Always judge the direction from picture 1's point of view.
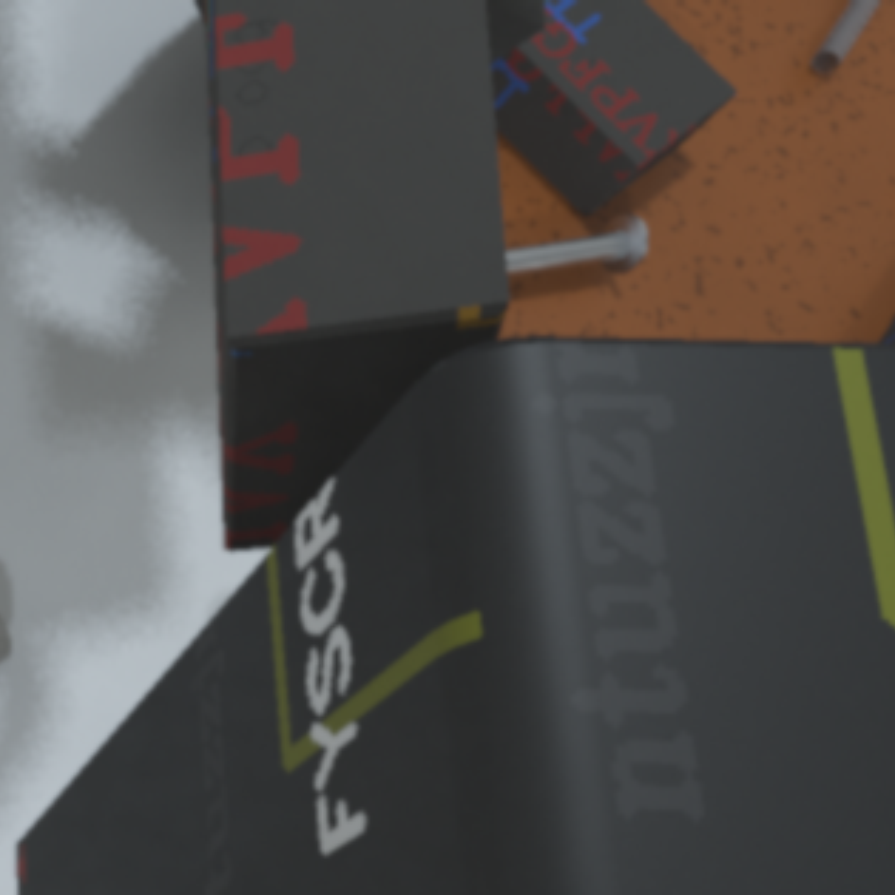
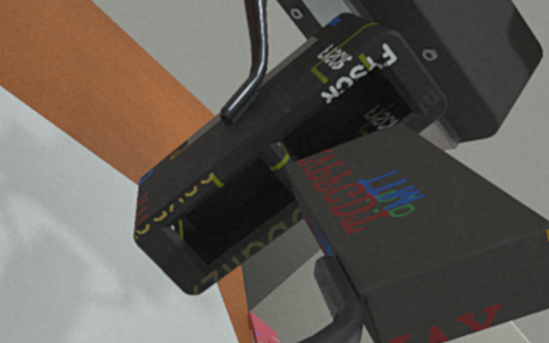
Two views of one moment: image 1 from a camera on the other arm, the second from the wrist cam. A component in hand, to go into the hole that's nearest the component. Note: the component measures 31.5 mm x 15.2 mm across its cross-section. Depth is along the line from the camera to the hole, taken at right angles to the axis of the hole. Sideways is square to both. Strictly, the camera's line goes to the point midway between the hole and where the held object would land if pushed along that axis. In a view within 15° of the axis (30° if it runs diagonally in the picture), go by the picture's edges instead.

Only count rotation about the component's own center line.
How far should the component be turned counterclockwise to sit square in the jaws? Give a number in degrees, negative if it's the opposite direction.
+23.9

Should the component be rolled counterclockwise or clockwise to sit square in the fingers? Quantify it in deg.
Counterclockwise, 23.9 degrees

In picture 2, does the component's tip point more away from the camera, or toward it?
Away

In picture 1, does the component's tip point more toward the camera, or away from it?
Toward
